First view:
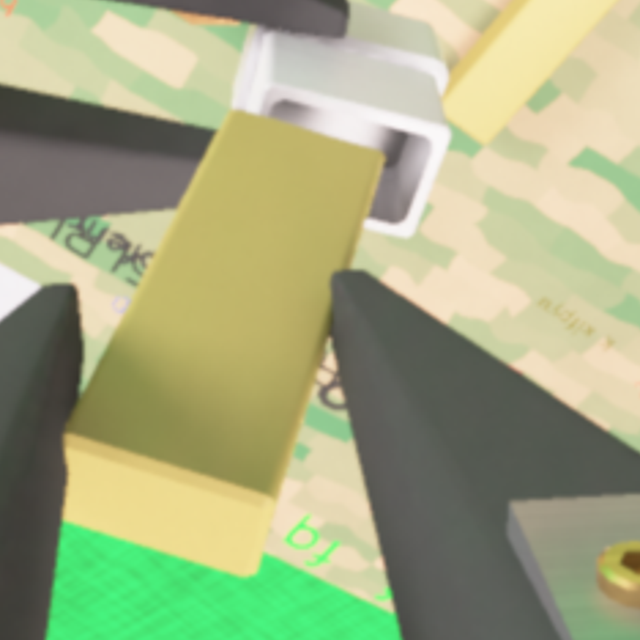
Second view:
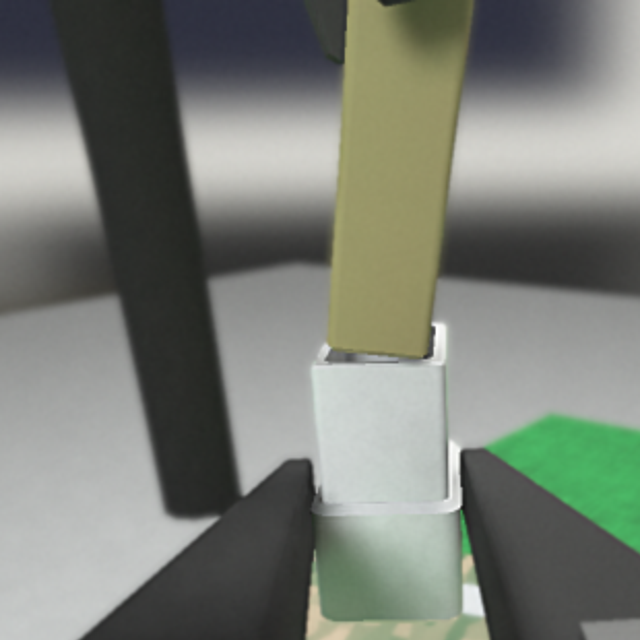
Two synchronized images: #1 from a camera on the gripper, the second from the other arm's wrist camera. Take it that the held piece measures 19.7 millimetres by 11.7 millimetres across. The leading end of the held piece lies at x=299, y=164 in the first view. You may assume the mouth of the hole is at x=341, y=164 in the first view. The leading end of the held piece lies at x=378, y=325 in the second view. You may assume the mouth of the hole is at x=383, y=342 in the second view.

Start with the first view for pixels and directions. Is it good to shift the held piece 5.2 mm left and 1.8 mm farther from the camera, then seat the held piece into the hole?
Not yet. That move goes the wrong way. Tilt the held piece's back end 13 degrees right and 6 degrees closer to the camera, pivoting on its leading end. Roll it 3 degrees clockwise, as seen from its back end. Move the held piece 5.2 mm right and 1.8 mm farther from the camera. Then slide it straight in.

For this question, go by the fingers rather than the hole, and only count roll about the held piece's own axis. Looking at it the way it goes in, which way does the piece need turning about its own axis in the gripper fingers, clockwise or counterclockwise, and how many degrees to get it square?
11° counterclockwise

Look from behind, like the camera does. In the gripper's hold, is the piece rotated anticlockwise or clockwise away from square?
It's rotated clockwise by 11 degrees.
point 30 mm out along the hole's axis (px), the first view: x=349, y=292
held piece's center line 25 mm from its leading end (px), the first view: x=249, y=288
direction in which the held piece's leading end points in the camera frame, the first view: [0.24, -0.66, 0.71]
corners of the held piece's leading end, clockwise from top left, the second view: x=341, y=294, x=417, y=302, x=420, y=359, x=333, y=351
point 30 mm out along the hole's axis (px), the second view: x=370, y=88
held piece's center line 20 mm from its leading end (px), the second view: x=394, y=155
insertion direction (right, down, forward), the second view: [0.04, 0.93, 0.37]
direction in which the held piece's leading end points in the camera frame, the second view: [-0.11, 0.83, 0.54]
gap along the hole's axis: 3.3 mm
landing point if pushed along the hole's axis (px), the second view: x=379, y=351
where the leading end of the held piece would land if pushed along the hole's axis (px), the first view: x=299, y=153
